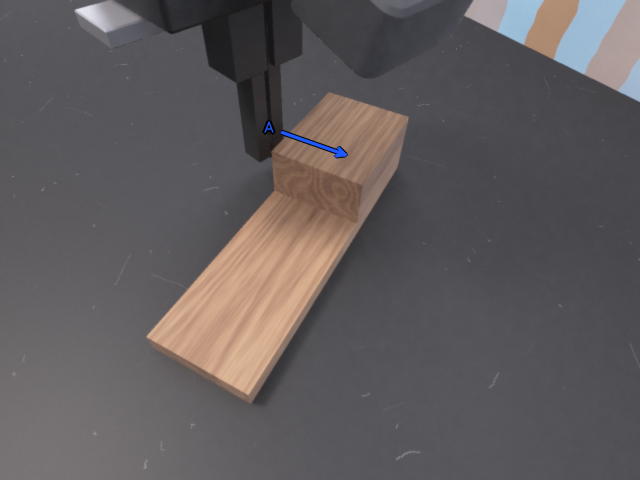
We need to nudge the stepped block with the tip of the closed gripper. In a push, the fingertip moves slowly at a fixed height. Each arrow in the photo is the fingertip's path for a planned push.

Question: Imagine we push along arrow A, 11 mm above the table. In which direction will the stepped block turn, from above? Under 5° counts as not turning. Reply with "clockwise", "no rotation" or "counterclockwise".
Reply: clockwise
